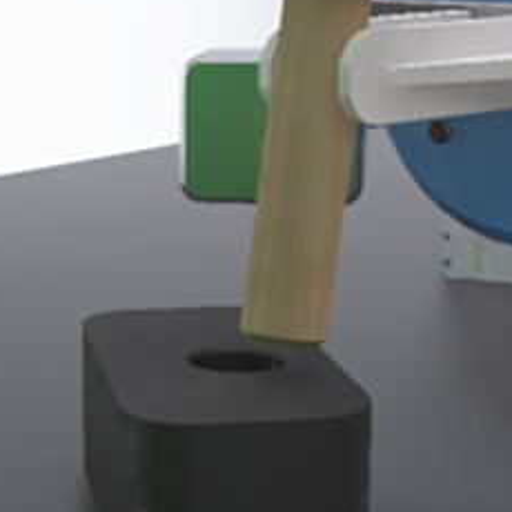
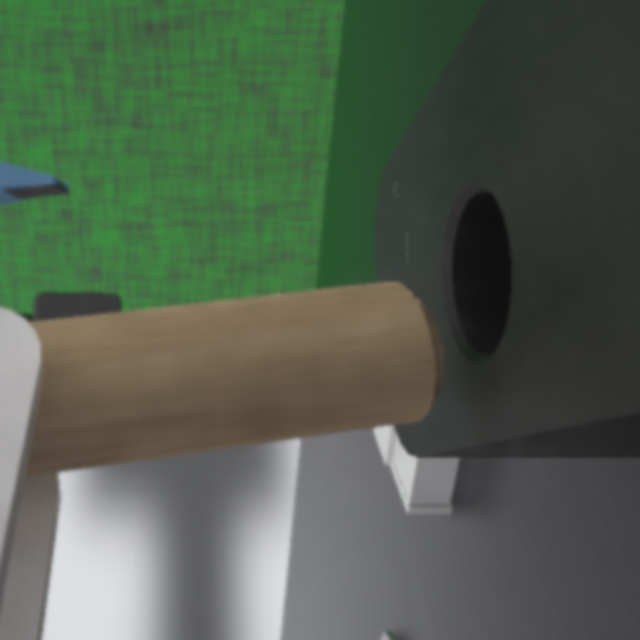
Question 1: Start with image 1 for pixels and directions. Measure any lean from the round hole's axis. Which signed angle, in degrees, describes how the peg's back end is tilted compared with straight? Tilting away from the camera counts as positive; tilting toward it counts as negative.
+8°

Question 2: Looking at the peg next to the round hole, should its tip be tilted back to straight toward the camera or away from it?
Its tip should be tilted back away from the camera.

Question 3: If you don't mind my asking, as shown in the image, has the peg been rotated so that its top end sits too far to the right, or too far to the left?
Its top end sits 7° too far to the right.

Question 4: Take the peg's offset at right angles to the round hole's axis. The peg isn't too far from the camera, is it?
No, it isn't.

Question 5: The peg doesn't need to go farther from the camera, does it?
Yes, it does.

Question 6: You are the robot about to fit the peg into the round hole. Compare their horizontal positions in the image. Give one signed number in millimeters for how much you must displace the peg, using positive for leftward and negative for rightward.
+7.6 mm
